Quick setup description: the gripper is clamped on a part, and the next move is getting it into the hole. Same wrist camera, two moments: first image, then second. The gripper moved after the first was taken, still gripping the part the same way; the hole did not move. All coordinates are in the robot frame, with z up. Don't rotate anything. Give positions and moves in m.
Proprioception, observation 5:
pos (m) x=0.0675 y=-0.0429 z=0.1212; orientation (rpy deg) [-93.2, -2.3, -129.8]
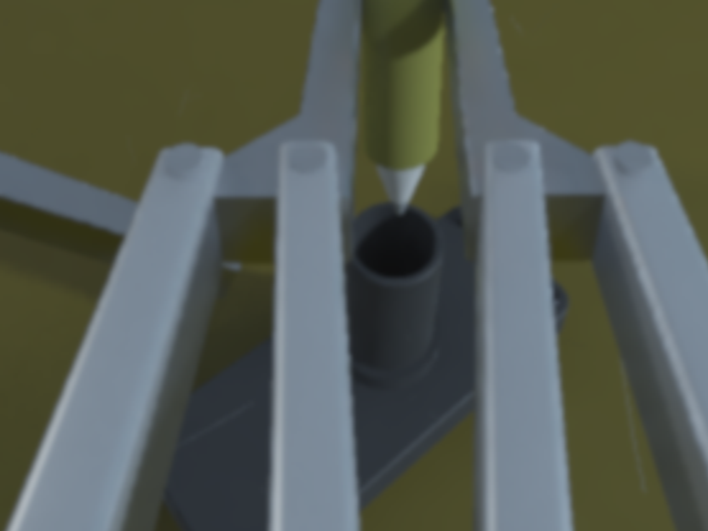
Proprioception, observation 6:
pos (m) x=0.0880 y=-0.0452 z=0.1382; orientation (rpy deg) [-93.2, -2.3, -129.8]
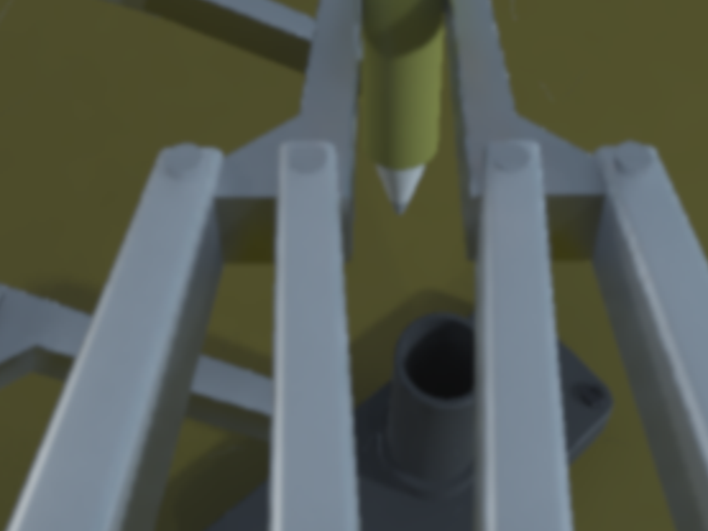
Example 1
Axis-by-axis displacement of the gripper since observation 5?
x=0.0205 y=-0.0023 z=0.0170
